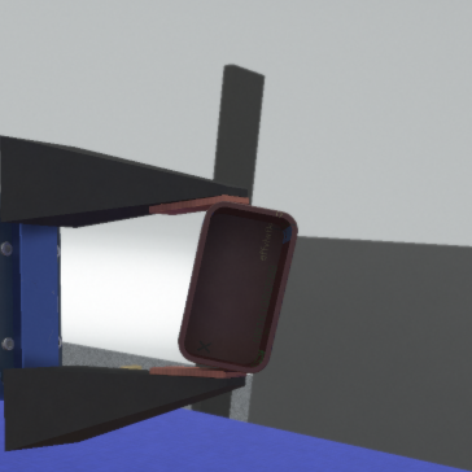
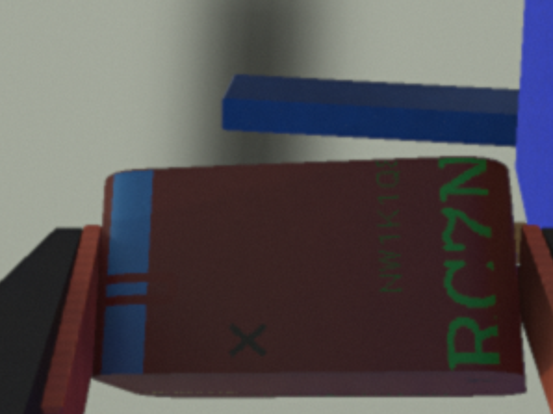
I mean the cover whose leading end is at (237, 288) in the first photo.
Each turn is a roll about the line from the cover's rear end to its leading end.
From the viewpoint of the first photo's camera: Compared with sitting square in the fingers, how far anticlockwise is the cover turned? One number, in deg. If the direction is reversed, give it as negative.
-12
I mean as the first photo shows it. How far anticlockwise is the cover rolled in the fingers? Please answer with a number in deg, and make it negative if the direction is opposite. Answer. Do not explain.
-12
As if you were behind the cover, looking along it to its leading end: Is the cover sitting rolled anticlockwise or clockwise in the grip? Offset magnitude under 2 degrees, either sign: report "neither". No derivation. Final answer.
Anticlockwise
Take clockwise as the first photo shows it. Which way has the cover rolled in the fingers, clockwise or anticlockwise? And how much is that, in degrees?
Clockwise, 12 degrees
